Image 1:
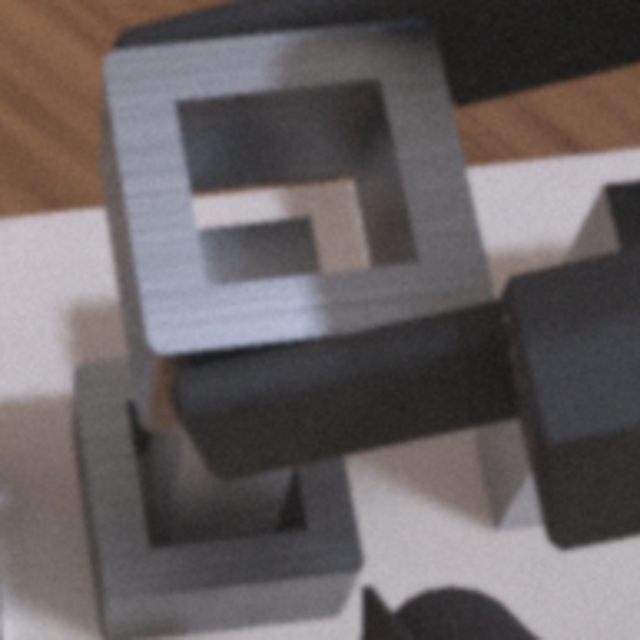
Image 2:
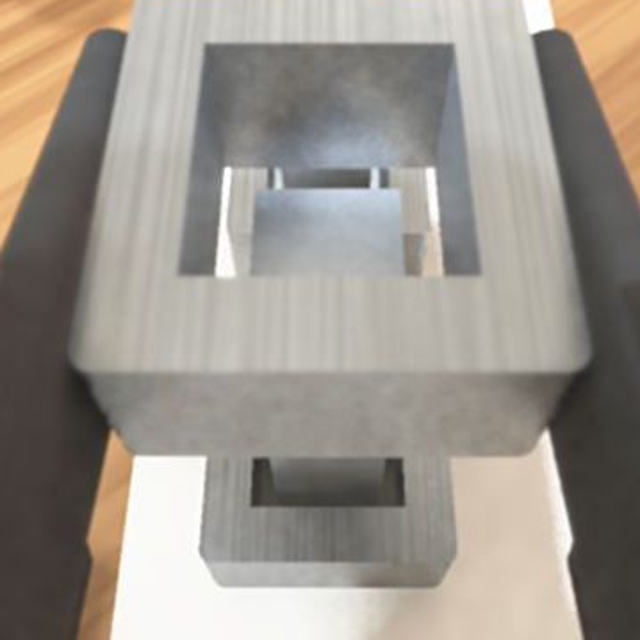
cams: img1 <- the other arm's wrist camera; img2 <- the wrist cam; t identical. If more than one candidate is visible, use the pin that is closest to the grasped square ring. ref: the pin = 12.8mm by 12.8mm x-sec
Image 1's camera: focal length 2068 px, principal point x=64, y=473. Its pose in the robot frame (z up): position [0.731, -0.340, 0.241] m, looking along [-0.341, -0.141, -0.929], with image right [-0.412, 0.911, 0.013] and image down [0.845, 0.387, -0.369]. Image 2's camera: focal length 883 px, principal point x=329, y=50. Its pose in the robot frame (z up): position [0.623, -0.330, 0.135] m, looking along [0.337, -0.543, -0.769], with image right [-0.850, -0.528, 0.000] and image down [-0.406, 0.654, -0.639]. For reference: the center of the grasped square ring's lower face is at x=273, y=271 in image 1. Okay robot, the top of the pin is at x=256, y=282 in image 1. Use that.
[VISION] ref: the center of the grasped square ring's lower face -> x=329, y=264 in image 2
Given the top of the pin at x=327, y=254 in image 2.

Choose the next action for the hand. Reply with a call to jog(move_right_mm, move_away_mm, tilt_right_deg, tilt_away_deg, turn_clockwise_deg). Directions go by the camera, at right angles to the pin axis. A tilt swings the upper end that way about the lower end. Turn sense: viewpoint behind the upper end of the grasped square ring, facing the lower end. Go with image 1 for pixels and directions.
jog(-1.4, -0.8, 0, 0, 0)
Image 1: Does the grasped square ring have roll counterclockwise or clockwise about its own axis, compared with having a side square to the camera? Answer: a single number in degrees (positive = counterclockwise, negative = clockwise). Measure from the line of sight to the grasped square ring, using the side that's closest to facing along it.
21
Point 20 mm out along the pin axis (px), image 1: x=279, y=176
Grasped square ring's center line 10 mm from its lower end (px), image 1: x=285, y=220
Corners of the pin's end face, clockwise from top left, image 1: x=178, y=230, x=311, y=215, x=334, y=336, x=199, y=351
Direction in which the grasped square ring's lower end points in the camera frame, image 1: [-0.01, 0.37, 0.93]
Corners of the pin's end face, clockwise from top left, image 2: x=254, y=188, x=399, y=188, x=407, y=329, x=246, y=329
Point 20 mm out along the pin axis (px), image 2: x=326, y=116
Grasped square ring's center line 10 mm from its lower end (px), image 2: x=329, y=202
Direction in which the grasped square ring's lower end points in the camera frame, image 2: [0.00, 0.64, 0.77]
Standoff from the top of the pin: 1 mm
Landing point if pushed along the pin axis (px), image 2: x=329, y=272
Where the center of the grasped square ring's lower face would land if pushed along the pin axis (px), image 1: x=272, y=279
